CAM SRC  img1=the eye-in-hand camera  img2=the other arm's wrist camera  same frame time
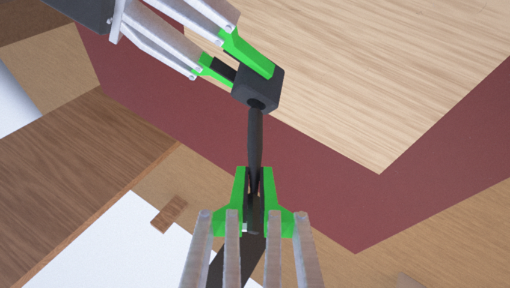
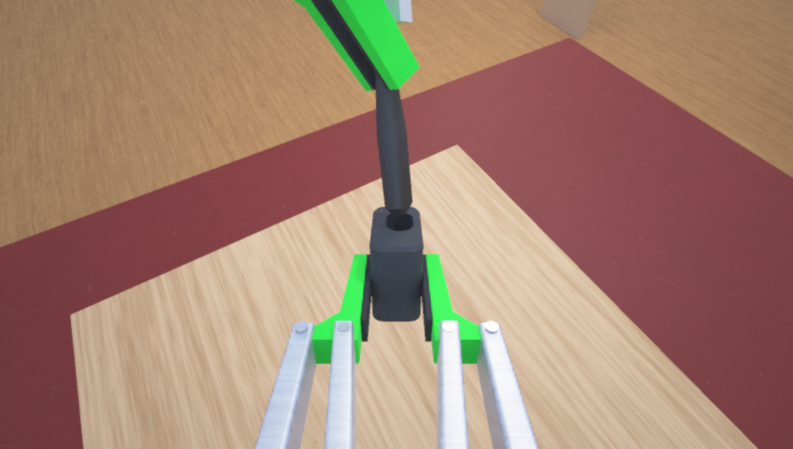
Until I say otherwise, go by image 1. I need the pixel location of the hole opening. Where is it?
[256, 104]
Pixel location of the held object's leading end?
[255, 108]
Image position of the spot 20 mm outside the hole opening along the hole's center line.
[251, 124]
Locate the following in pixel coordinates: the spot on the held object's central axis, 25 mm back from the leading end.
[255, 135]
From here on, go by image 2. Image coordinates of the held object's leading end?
[399, 212]
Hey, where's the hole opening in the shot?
[399, 221]
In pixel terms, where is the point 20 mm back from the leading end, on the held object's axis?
[395, 168]
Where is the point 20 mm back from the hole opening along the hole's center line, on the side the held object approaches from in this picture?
[399, 180]
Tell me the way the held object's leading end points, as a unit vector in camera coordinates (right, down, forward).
[0.10, 0.93, 0.35]
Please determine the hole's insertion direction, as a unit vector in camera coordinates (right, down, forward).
[0.00, 0.87, 0.49]
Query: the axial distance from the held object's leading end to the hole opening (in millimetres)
4.3
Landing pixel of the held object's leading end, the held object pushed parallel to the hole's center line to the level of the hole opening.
[399, 220]
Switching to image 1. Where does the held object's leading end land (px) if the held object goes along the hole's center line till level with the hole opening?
[256, 104]
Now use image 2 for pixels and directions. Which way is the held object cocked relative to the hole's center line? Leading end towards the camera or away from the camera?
towards
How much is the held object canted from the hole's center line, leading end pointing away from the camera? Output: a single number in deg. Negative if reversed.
-9
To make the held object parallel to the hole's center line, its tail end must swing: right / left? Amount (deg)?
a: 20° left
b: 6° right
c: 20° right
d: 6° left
b
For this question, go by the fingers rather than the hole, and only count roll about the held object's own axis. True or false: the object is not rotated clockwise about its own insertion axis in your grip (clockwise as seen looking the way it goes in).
True
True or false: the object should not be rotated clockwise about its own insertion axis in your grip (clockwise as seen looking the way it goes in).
False
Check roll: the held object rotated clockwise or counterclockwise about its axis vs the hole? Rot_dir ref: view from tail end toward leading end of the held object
clockwise
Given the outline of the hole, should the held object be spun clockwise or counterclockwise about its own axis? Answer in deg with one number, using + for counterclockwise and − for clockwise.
29
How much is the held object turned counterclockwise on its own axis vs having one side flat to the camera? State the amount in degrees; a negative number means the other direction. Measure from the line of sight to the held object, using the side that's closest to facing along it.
-31
